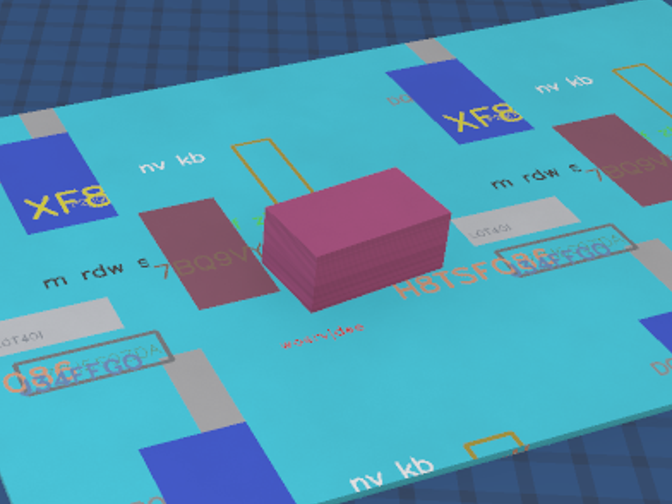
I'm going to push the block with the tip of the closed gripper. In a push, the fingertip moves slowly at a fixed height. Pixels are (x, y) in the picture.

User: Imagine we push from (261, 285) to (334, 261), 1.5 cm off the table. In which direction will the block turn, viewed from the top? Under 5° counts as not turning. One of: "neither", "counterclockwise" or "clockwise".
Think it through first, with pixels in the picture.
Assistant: In the picture, it goes mostly right.
The center of mass is at (355, 237). Projected to the push's height, it's at (355, 232).
The push's line passes below the center of mass.
Pushing right, below the center of mass, turns it counterclockwise.
Answer: counterclockwise
